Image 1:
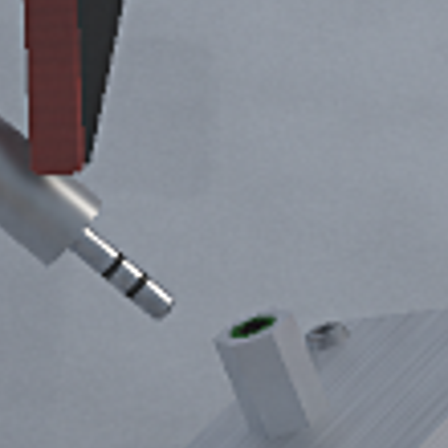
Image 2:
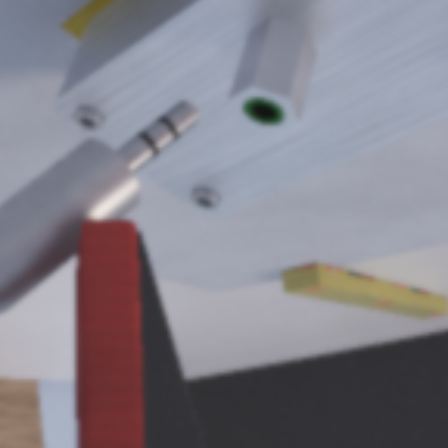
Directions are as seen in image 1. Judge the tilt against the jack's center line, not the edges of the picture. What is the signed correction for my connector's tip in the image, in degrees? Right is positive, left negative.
-27.5°
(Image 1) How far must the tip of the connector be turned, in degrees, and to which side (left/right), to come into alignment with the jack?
27.5 degrees, left
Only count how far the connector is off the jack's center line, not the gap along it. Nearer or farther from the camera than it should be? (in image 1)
farther
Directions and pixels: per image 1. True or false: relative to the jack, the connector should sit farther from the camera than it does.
False
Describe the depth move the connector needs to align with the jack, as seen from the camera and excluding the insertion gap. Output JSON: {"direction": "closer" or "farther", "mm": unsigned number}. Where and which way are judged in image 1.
{"direction": "closer", "mm": 3.1}
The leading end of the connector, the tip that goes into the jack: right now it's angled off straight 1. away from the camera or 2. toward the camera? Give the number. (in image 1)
2
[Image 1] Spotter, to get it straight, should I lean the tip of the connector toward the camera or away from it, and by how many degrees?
Away from the camera, 6.1°
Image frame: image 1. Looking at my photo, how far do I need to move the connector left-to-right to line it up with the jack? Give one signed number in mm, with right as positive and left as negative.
+8.2 mm
